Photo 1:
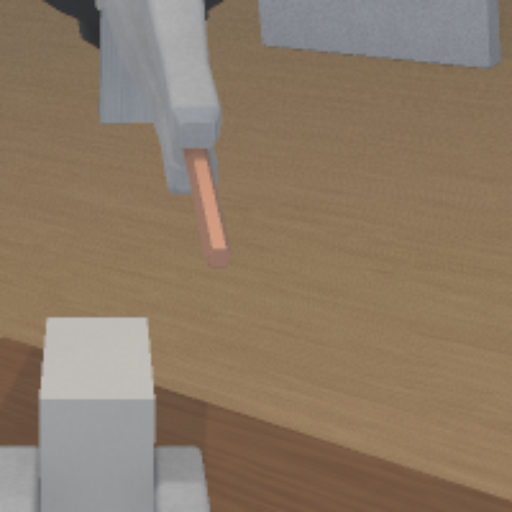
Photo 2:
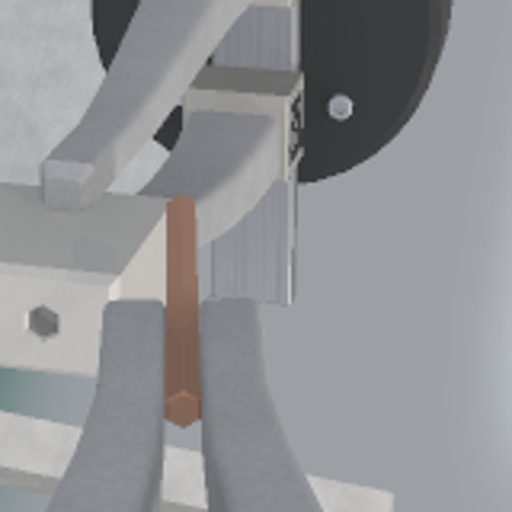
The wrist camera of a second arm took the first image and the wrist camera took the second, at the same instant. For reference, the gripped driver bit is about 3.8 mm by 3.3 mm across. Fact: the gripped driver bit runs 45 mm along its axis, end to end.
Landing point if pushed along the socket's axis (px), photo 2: (182, 207)
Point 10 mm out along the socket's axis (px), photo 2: (13, 359)
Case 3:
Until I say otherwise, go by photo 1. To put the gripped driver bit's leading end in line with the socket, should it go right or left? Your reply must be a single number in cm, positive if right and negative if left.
-1.8
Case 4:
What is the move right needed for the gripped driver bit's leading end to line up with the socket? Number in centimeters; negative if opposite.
-1.8
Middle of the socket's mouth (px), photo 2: (41, 323)
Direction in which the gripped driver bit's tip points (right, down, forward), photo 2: [-0.03, -0.24, 0.97]
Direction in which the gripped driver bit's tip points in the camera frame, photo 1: [0.04, 0.49, -0.87]
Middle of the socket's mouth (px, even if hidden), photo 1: (97, 379)
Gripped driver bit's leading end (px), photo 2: (181, 208)
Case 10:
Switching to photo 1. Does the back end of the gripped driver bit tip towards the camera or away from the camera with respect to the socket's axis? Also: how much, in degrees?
15° towards
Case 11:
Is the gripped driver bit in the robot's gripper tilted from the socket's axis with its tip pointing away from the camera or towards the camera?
Away
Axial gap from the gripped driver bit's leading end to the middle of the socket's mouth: 0.0 cm
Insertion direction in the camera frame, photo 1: [0.00, 0.25, -0.97]
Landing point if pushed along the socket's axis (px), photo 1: (219, 260)
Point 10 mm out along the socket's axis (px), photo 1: (97, 351)
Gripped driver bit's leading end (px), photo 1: (218, 259)
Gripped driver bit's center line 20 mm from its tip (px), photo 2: (182, 286)
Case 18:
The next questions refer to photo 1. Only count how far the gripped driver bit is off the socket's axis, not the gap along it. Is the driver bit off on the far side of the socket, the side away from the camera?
No
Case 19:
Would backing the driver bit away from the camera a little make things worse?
No
